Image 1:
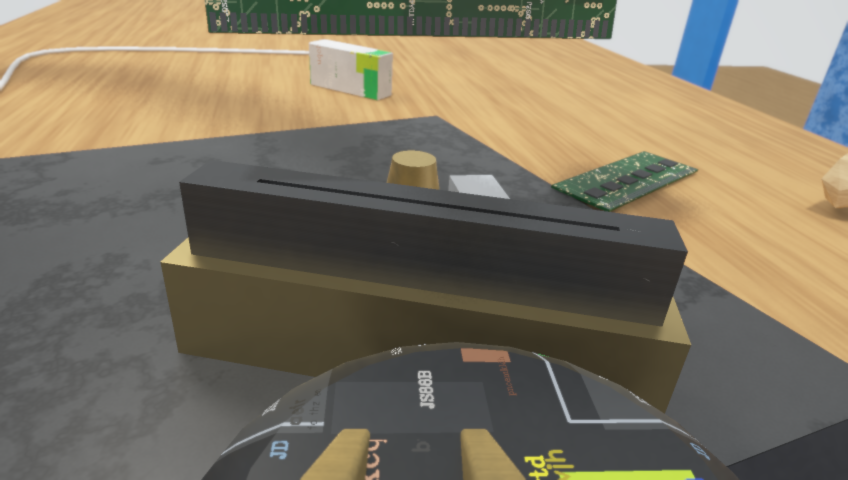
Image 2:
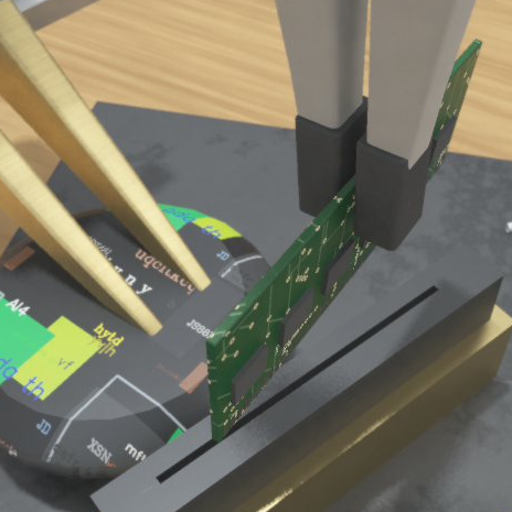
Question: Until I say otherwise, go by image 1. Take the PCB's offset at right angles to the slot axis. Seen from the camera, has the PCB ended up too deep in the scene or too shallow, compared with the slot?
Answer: Too deep
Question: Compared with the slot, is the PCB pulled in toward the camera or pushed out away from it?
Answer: Pushed out
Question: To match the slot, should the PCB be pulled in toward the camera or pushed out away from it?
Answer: Pulled in
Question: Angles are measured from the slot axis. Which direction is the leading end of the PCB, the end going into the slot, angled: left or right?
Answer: right
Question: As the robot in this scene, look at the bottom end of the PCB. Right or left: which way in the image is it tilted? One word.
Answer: right
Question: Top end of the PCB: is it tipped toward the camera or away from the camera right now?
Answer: away
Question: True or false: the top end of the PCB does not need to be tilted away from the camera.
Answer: True
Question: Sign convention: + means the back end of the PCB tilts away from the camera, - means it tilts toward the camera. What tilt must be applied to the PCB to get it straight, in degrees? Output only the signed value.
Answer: -6
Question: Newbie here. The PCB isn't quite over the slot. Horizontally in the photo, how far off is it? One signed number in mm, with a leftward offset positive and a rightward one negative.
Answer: +5 mm
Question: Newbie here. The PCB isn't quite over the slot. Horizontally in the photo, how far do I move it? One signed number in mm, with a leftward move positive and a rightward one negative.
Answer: -5 mm
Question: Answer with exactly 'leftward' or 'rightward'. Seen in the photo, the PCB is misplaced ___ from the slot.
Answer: leftward
